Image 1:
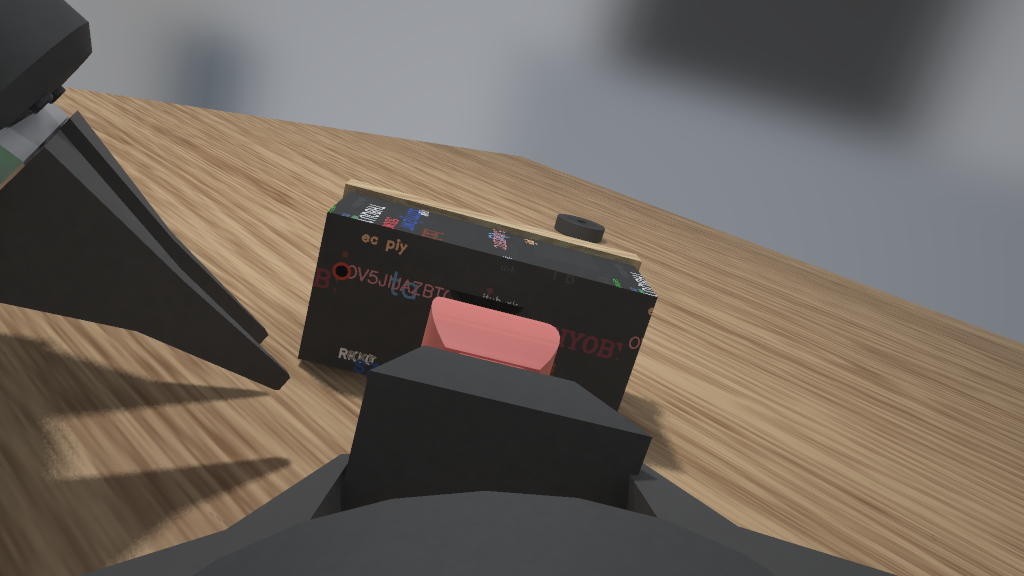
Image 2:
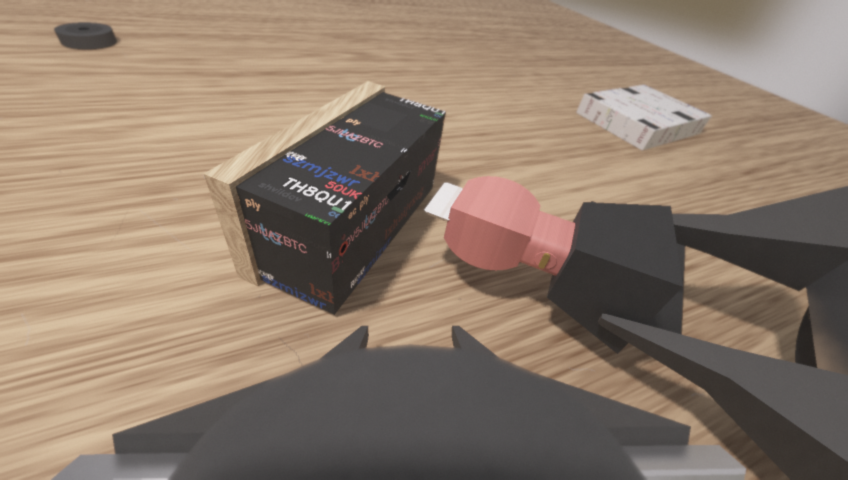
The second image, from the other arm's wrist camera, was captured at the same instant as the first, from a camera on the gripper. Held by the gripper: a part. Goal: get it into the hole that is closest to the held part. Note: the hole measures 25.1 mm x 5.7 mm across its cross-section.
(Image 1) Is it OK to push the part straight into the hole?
Yes. It's lined up and straight, so slide it straight in.
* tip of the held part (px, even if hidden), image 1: [484, 326]
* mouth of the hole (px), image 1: [485, 307]
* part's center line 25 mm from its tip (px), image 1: [483, 360]
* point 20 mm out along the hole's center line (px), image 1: [484, 329]
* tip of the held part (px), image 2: [434, 200]
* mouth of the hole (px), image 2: [399, 187]
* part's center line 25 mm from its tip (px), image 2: [487, 220]
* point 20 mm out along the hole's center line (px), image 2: [439, 202]
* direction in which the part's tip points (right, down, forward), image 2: [-0.91, -0.36, 0.21]
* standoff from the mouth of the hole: 17 mm
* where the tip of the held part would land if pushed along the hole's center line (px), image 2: [398, 187]
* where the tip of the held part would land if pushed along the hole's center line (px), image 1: [484, 306]
